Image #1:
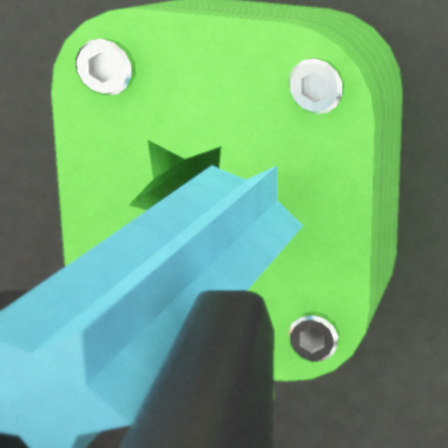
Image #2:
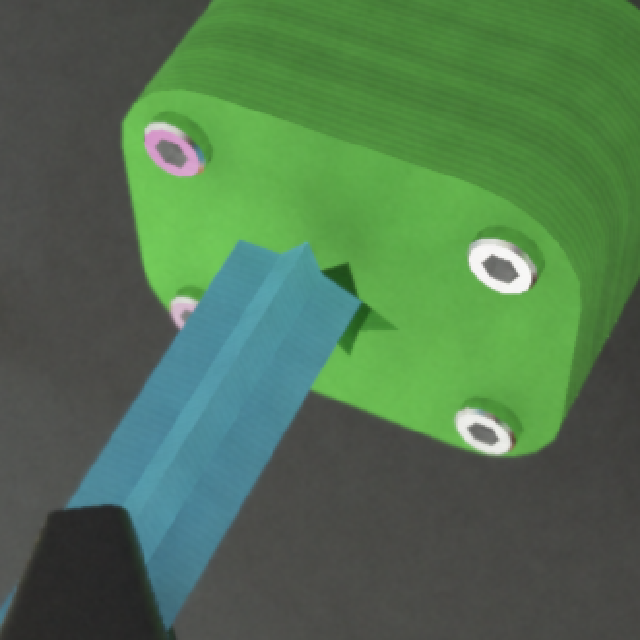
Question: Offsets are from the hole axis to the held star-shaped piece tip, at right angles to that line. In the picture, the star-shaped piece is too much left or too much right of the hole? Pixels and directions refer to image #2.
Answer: Too much left
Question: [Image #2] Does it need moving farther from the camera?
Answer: Yes.
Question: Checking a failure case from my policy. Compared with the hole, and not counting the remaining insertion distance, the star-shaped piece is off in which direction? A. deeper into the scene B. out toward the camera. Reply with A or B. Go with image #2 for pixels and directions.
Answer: B
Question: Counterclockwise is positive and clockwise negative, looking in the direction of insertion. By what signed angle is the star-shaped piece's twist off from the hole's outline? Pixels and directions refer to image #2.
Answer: +5°
